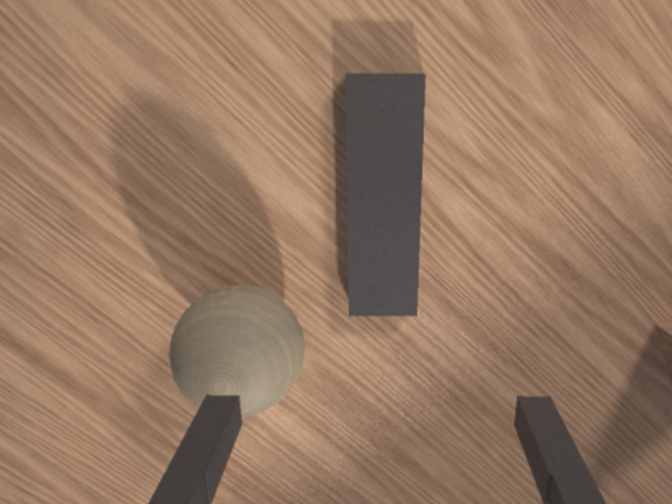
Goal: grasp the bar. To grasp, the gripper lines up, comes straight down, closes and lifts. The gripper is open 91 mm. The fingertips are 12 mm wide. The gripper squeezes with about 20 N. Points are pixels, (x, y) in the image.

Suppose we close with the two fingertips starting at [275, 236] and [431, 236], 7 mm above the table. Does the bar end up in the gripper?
Yes
